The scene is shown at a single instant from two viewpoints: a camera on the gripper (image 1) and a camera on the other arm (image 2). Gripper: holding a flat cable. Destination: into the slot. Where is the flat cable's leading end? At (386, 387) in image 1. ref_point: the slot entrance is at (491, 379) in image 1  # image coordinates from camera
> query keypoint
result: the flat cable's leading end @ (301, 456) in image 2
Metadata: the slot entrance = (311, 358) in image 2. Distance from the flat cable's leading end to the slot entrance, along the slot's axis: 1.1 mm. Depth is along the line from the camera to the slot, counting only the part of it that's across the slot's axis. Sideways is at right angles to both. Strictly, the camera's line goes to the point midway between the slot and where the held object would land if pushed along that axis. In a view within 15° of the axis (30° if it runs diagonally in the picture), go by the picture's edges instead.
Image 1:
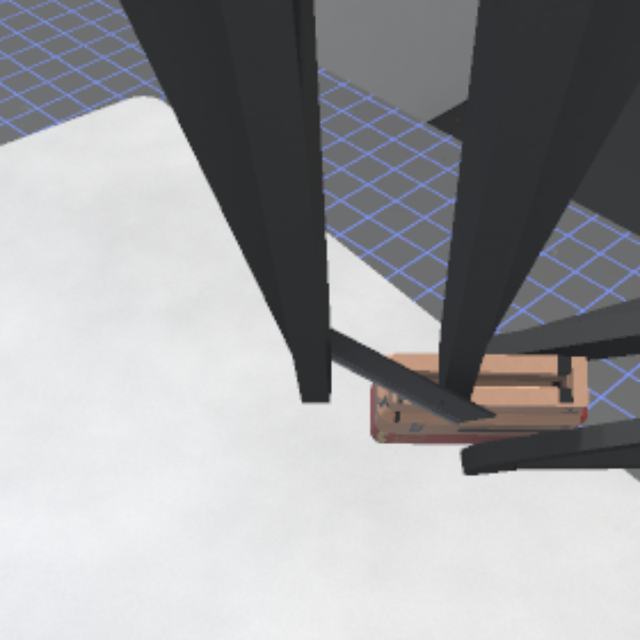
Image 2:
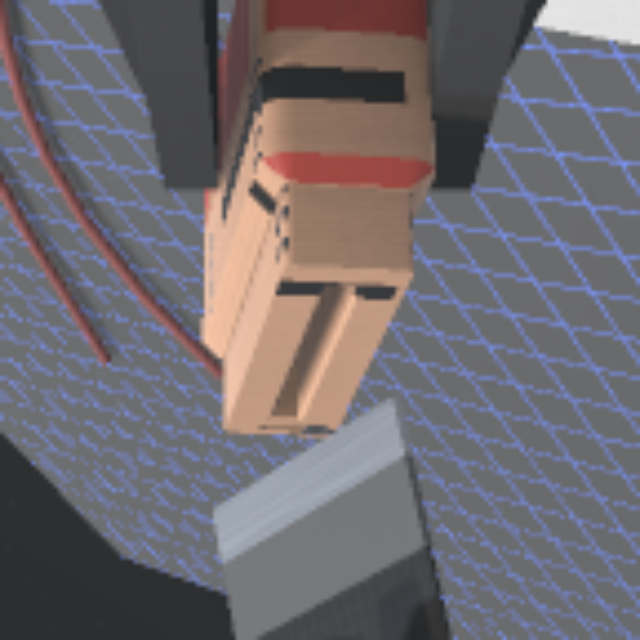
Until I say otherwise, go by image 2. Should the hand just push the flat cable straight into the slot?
Not yet. Tilt the flat cable's tail end 10° left, pivoting on its leading end. Roll it 26° counterclockwise, as seen from its tail end. Move the flat cable 0.8 mm right and 15.2 mm closer to the camera. Then push it straight in.

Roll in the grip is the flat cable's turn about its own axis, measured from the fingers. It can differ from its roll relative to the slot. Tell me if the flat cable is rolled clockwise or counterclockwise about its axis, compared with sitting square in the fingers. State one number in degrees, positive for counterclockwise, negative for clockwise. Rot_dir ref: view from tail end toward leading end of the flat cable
-27

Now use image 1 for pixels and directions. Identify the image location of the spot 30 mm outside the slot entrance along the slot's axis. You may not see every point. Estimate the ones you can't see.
(534, 320)

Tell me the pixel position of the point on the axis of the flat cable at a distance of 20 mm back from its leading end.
(402, 378)

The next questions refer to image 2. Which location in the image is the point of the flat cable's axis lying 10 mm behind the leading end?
(330, 599)

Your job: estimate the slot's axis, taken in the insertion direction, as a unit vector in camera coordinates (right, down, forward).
[-0.01, -0.90, 0.43]

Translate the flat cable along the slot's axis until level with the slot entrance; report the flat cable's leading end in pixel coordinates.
(301, 440)

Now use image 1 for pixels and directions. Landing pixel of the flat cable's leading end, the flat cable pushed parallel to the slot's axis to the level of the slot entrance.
(386, 389)

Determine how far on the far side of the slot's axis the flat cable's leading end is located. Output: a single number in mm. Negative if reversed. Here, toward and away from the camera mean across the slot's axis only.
-8.9

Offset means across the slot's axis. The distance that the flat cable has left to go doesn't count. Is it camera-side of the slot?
Yes.

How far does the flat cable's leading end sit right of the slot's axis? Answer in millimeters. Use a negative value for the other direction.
-12.3

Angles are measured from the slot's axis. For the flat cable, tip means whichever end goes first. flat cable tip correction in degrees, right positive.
5

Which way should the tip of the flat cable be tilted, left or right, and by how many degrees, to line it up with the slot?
Right, 5 degrees
